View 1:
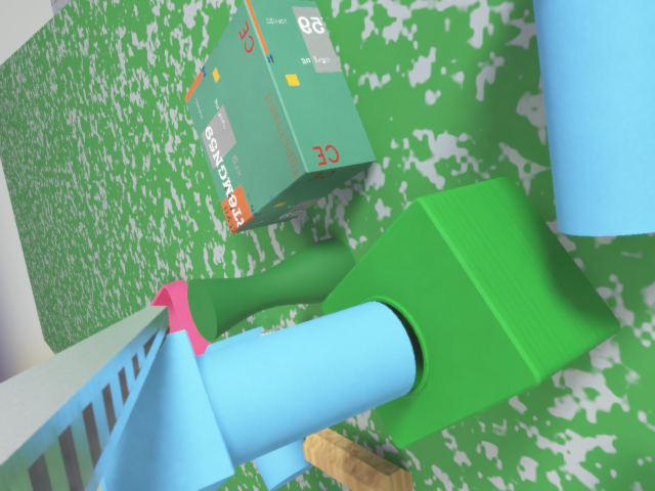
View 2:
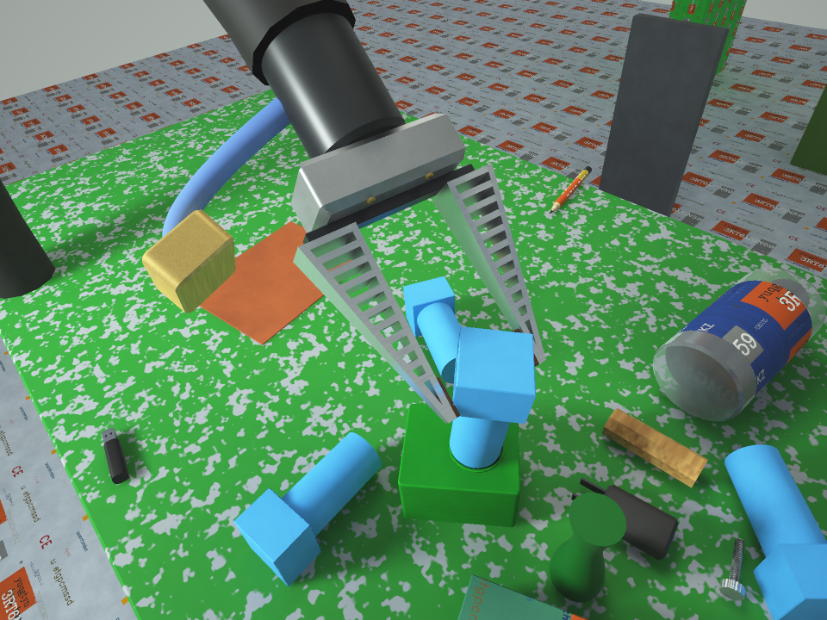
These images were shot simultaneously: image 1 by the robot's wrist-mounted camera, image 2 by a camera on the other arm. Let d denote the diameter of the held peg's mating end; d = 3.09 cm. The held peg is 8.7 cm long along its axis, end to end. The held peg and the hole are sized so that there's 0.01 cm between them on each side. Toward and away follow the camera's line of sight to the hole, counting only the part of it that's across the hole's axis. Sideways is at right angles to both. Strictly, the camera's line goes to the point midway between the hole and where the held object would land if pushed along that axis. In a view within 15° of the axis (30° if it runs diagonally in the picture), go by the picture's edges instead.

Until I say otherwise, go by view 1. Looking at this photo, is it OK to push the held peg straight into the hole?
No. Swing the held peg's tail end 4 degrees down in the image and 7 degrees toward the camera, pivoting on its tip. Move the held peg 0.0010 m away from the camera. Then guide it straight in.
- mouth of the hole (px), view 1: [387, 347]
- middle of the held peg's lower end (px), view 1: [384, 348]
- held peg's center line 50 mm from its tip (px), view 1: [237, 402]
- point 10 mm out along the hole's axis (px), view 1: [364, 358]
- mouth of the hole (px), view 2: [476, 446]
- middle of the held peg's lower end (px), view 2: [475, 443]
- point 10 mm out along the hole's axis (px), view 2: [477, 436]
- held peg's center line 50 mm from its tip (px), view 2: [486, 399]
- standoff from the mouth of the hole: 0.0022 m
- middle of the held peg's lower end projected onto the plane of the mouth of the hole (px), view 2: [475, 445]
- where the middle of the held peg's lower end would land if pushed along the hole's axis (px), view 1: [389, 346]

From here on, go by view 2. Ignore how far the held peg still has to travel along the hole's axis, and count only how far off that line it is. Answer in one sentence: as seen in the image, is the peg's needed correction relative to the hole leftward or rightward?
Its needed correction is rightward.

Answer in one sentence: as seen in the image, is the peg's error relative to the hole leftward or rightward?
Its error is leftward.

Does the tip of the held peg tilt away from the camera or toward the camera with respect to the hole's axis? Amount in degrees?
away, 5 degrees

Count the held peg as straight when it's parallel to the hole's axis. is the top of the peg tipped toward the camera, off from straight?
yes
